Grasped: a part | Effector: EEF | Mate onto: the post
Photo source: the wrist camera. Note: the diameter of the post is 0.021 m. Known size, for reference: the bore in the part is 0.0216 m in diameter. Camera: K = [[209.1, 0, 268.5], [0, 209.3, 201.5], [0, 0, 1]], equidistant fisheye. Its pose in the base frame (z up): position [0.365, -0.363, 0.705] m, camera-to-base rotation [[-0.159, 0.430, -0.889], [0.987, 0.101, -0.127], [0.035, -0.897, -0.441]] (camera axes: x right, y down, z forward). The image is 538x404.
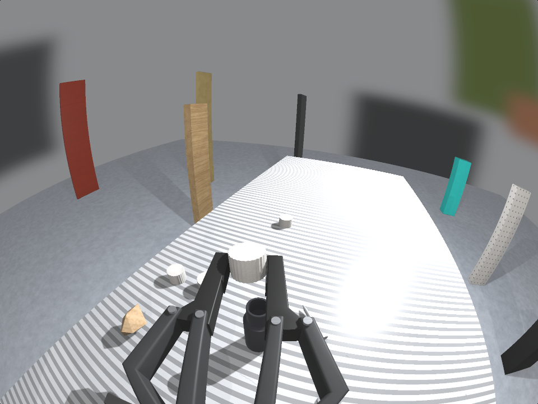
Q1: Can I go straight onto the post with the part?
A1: Not yet. Tilt the part's upper end 2.9° right and 9.7° closer to the camera, pivoting on its lower end. Move the part 6.8 mm right. Then slide it straight on.
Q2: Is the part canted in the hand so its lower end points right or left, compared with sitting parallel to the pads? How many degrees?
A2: right, 3.3°
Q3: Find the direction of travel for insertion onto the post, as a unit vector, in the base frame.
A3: [0.00, 0.00, -1.00]
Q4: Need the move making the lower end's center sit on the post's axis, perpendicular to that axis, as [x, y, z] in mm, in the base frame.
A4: [-1.3, 6.7, 0.0]
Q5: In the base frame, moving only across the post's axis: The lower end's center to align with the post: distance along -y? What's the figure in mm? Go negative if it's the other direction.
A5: -6.7
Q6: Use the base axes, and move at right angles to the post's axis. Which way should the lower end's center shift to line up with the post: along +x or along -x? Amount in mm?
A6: -x, 1.3 mm
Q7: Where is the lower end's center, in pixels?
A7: (248, 272)
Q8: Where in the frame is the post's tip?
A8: (258, 306)
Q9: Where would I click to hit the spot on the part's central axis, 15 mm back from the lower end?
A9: (247, 253)
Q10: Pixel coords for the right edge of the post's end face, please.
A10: (270, 306)
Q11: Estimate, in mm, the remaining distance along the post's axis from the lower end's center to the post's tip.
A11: 41.9 mm
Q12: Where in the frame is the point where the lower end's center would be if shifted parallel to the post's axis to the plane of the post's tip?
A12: (250, 306)
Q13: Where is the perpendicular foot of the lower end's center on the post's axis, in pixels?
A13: (258, 272)
